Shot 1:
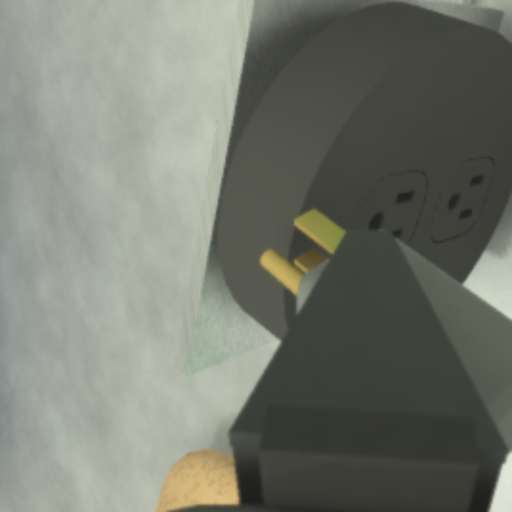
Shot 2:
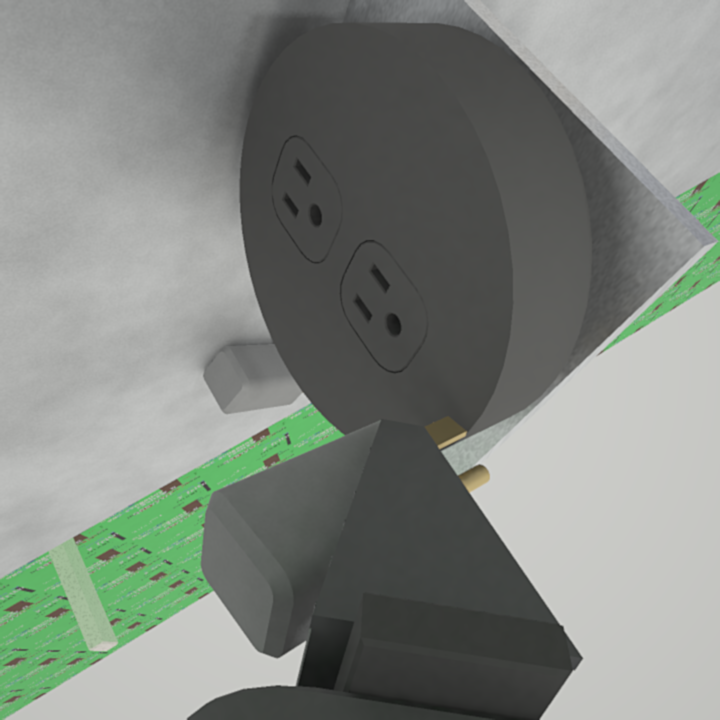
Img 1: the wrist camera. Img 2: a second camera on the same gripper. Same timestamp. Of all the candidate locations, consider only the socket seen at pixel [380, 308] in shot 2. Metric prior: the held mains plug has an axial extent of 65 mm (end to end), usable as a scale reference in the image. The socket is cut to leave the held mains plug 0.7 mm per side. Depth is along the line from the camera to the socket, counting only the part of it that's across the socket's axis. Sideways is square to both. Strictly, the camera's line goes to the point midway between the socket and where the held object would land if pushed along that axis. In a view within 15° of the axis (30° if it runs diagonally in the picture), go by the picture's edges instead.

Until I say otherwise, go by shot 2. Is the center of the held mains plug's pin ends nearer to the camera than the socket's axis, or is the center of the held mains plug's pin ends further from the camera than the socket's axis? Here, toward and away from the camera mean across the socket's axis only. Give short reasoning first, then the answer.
Shot 2: tip at [465, 457], socket at [380, 308]
Shot 1: tip at [286, 245], socket at [389, 219]
Let g be the gap along the axis, d the offset away from shot 2's camera, and s the offset downward in shot 2
s ≈ 43.1 mm
In shot 2 it looks -9.2 mm out along the axis: 0.8 g + 0.6 d - 0.09 s = -9.2
In shot 1 it looks 17.5 mm across the axis (down is positive): -0.99 d + 0.11 s = 17.5
Solving: g = 3.0 mm, d = -12.9 mm
=> Nearer

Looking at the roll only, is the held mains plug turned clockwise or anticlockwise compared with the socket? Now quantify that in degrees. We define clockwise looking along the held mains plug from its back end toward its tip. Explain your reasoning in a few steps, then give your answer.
Across its tip, its midline runs from [441, 437] to [490, 479]
Matched to the socket, that would run from [445, 430] to [485, 485]
So it's rolled about 19° anticlockwise
=> Anticlockwise, 19 deg

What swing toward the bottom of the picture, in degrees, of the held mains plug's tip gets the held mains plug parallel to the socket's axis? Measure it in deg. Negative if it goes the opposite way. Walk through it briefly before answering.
Tip at [465, 457]
50 mm back along its center line: [300, 544]
If it were straight, that would be at [293, 546]
The difference has a component of 1.0 px toward the top of the picture
At about 5.09 px/mm, that's 1.0 / 5.09 = 0.2 mm
Its back end leans asin(0.2 / 50) = 0° that way
=> 0

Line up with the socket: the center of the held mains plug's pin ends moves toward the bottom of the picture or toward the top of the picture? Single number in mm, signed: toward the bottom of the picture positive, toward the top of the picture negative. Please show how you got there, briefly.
Tip at [465, 457], socket at [380, 308]
Gap along the axis ≈ 3.1 mm
Pushed straight in, it lands at [474, 453]
Its miss has a component of 169.1 px toward the bottom of the picture
Scale that way ≈ 3.93 px/mm
Offset = 169.1 / 3.93 = 43.0 mm
=> -43.0

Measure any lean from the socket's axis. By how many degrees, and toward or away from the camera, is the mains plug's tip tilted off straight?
4 degrees, away from the camera.

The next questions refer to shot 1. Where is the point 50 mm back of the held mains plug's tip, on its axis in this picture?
[448, 377]

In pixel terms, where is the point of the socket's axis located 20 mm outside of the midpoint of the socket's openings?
[444, 251]

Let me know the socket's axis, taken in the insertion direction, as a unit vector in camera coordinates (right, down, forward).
[-0.71, -0.39, 0.59]

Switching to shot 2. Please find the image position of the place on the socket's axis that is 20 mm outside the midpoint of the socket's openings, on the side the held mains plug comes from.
[319, 326]

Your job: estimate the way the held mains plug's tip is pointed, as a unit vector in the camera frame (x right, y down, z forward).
[0.75, -0.25, 0.62]

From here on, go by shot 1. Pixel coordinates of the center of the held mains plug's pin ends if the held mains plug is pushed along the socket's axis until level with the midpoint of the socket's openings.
[278, 239]
